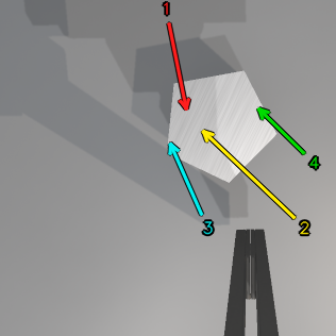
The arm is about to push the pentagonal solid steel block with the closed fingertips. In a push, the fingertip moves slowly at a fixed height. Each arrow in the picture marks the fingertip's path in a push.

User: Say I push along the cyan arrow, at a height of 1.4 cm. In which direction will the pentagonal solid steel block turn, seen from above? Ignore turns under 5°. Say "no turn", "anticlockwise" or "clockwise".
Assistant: clockwise
